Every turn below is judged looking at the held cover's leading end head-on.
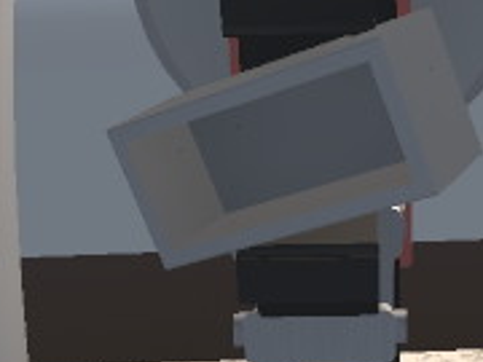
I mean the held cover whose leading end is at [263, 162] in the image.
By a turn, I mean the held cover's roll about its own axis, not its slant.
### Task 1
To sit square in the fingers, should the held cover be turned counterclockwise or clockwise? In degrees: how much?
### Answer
Clockwise, 21°
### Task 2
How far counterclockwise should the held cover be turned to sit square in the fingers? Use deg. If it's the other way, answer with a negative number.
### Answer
-21
